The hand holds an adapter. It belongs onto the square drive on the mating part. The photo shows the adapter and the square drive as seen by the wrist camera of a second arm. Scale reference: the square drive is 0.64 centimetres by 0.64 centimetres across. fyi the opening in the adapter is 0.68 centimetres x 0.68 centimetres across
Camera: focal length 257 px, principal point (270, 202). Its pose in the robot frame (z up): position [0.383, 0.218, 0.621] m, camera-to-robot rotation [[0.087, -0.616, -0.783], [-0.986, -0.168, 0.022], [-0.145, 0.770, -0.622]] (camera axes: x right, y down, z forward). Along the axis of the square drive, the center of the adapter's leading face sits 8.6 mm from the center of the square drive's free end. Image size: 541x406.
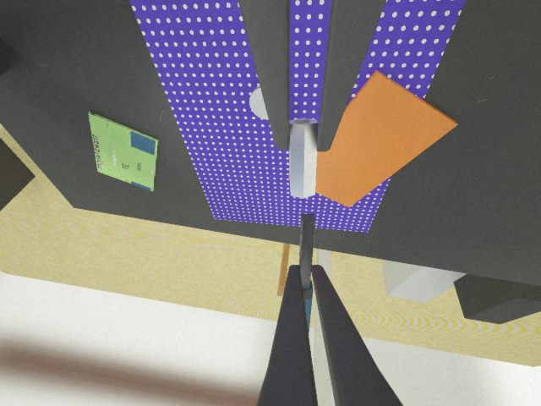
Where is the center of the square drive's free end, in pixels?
(308, 216)
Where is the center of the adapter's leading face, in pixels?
(302, 192)
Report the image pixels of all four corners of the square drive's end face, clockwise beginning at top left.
(301, 213), (314, 213), (315, 220), (302, 220)
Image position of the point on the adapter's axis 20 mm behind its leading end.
(302, 153)
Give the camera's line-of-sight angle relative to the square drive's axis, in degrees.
56°
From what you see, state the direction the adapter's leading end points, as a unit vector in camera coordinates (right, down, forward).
[0.05, 0.87, 0.49]
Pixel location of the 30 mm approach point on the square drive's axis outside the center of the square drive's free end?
(312, 158)
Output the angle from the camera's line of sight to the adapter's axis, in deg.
63°
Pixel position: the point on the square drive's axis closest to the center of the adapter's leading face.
(309, 201)
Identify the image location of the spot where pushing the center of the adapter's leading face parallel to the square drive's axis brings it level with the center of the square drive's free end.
(301, 206)
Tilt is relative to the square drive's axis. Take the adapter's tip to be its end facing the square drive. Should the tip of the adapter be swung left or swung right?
It should be swung left.
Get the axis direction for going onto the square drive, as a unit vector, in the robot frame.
[-0.93, -0.15, 0.34]
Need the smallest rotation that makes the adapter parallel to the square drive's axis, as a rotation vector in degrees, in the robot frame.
[0, -1, -2]
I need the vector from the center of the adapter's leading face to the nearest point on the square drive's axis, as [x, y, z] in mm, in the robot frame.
[3.6, -3.3, 8.3]
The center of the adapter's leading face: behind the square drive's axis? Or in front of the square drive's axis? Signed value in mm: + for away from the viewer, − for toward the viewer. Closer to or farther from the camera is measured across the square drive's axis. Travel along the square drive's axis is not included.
8.8
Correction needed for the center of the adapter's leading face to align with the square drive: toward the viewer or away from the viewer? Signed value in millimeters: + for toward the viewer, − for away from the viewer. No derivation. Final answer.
8.8
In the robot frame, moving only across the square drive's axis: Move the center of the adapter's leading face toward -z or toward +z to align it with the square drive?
+z
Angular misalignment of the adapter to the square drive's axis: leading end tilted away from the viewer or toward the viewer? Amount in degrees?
toward, 1°
